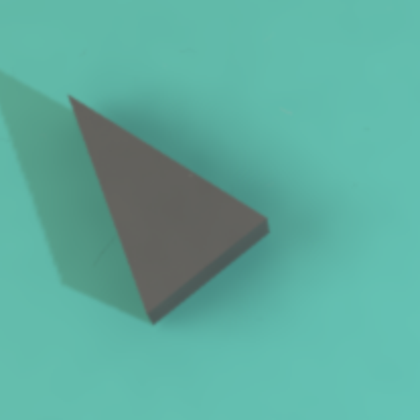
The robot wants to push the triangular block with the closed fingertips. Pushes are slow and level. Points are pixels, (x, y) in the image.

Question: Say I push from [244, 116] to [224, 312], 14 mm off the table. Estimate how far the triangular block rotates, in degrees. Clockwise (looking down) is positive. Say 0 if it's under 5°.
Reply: 48
